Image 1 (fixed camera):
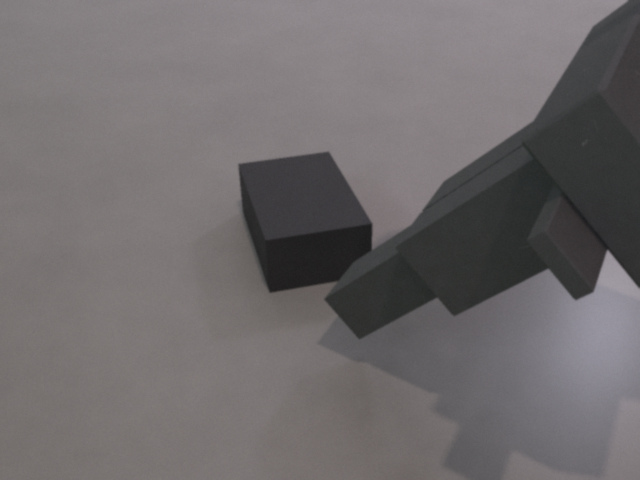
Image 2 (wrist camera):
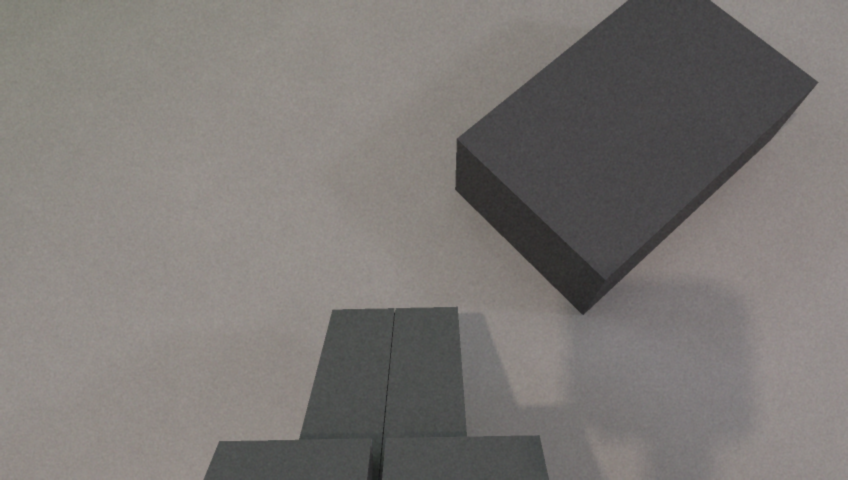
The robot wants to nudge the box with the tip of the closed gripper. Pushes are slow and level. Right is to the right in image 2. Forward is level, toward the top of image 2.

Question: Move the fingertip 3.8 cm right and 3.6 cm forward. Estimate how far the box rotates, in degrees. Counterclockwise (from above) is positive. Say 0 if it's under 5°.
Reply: 0

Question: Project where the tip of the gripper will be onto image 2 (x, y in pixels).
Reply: (553, 202)

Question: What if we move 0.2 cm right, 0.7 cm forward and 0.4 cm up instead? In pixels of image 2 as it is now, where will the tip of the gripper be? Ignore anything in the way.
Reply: (405, 314)

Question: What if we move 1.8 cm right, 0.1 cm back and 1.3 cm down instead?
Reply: (472, 362)

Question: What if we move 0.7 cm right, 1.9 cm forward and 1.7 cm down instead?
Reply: (429, 293)
